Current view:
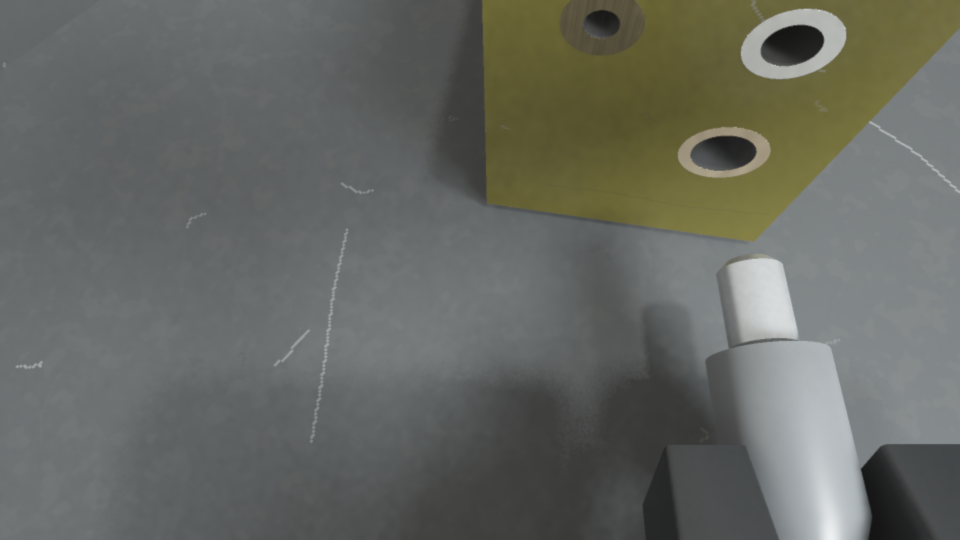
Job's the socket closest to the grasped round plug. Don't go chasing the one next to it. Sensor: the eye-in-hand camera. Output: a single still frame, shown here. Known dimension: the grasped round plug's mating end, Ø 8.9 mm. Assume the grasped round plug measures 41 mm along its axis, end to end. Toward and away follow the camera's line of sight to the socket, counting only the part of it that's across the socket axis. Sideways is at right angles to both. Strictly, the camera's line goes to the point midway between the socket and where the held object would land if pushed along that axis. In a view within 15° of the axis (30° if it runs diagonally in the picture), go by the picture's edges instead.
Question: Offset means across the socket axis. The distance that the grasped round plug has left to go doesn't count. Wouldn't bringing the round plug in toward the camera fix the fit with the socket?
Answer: Yes

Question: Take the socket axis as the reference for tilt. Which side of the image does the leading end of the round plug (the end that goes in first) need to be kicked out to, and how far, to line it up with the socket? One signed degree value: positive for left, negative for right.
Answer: -10°

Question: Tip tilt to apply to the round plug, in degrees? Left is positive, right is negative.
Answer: -10°

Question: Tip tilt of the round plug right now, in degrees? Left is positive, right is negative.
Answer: +10°

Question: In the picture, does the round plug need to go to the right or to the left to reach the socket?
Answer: It needs to go to the left.

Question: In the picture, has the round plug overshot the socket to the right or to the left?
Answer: It has overshot to the right.

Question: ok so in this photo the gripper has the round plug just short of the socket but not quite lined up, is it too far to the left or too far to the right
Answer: too far to the right
